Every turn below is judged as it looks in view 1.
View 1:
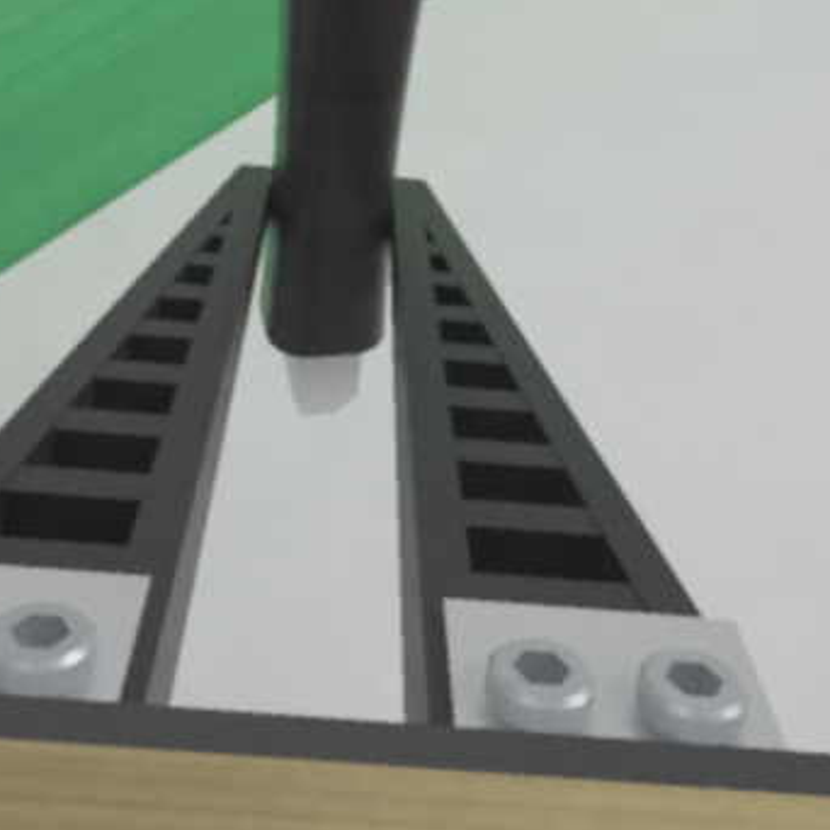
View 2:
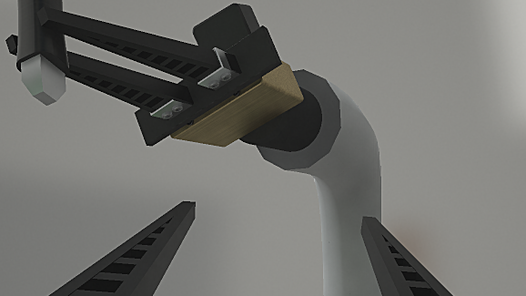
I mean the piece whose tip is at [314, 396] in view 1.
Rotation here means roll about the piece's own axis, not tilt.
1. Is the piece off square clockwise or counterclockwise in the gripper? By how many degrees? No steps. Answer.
13.3° counterclockwise
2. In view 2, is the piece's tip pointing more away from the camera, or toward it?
Toward
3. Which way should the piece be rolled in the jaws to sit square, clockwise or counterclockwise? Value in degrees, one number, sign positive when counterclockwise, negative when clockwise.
-13.3
